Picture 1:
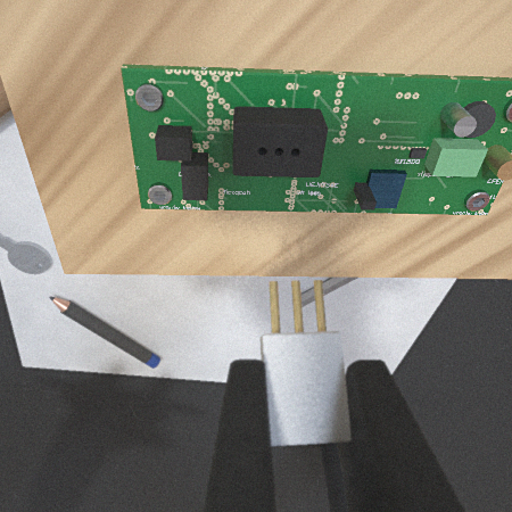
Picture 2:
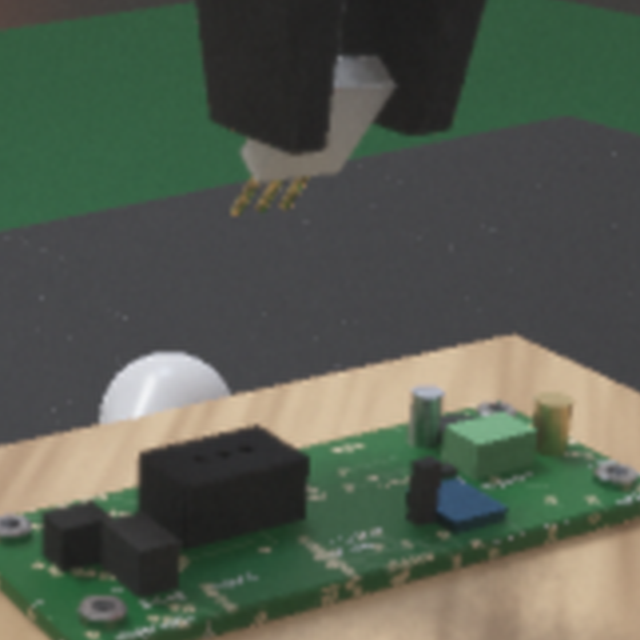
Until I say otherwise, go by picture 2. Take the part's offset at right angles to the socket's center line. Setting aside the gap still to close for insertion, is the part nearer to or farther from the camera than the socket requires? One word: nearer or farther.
nearer
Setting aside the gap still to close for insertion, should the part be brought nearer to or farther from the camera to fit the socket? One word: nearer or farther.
farther
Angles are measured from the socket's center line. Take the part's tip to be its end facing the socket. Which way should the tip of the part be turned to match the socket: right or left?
Right
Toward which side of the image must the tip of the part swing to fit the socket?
Right
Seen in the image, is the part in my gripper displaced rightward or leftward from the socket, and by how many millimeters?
Rightward, 2.8 mm
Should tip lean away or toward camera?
toward
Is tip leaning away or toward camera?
away
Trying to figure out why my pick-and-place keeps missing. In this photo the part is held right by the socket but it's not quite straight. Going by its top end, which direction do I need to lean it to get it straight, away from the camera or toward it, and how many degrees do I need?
Away from the camera, 28.5°
